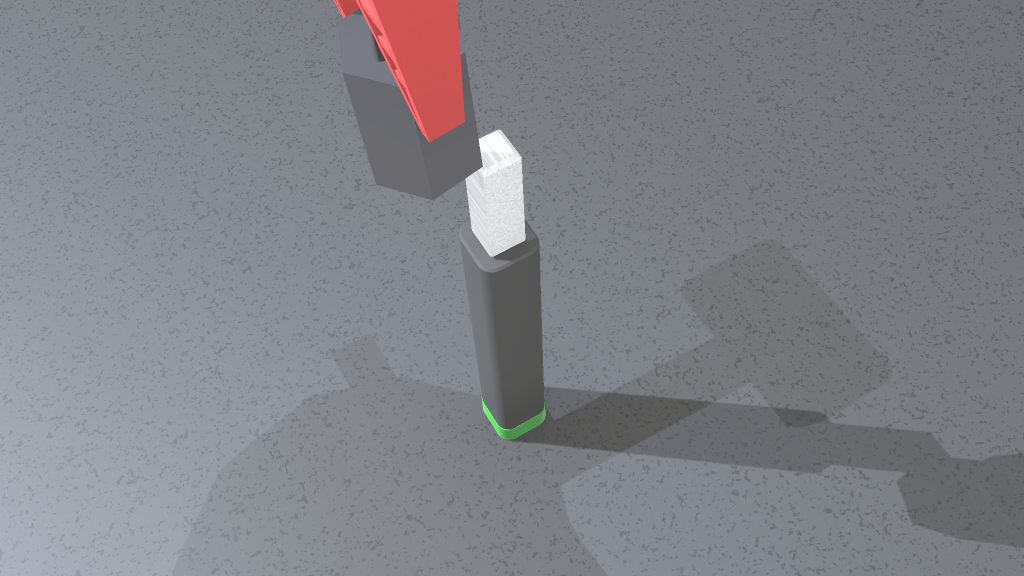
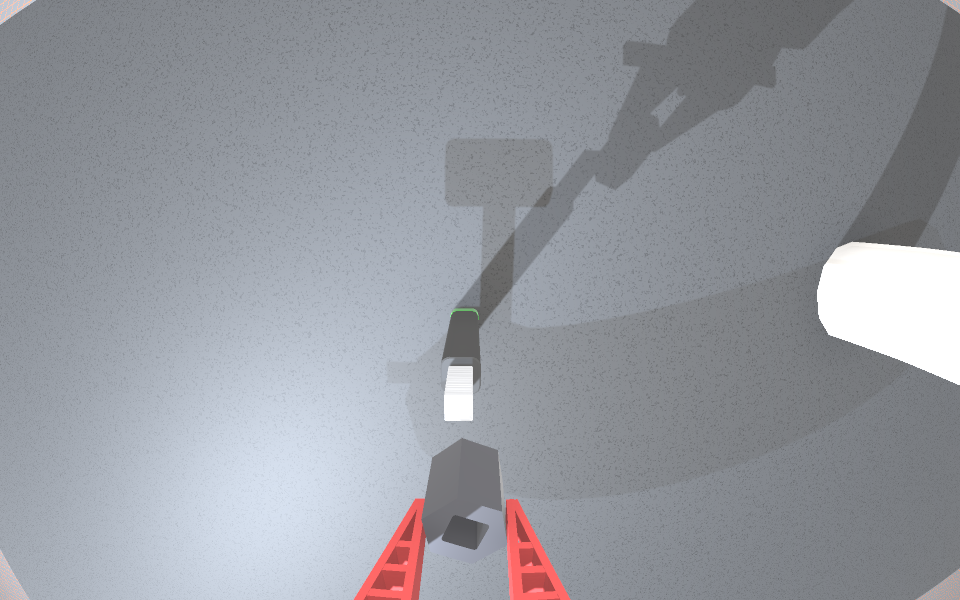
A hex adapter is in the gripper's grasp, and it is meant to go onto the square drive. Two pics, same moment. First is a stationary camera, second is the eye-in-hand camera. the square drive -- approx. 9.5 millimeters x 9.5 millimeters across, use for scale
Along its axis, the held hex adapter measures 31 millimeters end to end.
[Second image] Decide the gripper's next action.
Roll the hex adapter 22 degrees counterclockwise, as seen from its rear end. Move the hex adapter 4 mm left and 15 mm closer to the camera. Then slide it straight on.
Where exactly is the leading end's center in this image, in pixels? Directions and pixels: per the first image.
(426, 152)
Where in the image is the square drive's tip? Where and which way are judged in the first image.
(491, 149)
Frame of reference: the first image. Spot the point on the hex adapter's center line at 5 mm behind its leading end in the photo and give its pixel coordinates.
(422, 135)
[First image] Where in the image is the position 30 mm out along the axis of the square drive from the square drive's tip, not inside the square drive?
(482, 45)
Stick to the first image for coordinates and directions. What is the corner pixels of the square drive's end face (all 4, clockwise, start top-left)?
(465, 145), (498, 129), (517, 154), (484, 170)
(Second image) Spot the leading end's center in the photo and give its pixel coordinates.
(467, 469)
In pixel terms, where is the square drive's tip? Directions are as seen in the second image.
(458, 409)
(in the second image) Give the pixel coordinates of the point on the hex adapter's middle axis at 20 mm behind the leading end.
(466, 507)
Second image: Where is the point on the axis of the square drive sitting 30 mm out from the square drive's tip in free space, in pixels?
(455, 455)
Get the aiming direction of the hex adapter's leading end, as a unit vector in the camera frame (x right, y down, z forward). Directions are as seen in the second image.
[0.00, -0.20, 0.98]
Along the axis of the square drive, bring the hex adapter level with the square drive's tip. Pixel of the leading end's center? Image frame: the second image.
(468, 450)
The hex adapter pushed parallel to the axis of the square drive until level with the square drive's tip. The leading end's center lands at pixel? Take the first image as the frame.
(432, 191)
